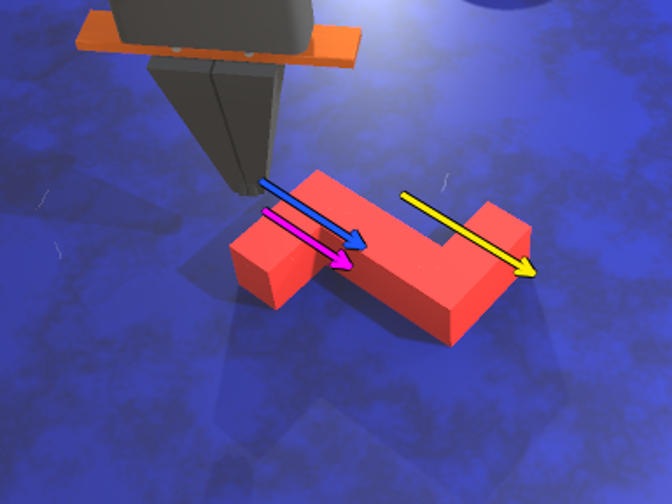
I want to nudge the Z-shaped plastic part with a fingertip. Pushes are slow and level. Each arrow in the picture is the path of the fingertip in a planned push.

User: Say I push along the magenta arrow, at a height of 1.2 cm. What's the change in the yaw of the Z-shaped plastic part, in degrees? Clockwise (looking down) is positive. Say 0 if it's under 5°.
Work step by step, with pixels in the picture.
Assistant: The push goes from (265, 211) to (348, 266).
In the picture, it goes mostly right.
The center of mass is at (382, 255). Projected to the push's height, it's at (382, 261).
The push's line passes below the center of mass.
Pushing right, below the center of mass, turns it counterclockwise.
Answer: -12
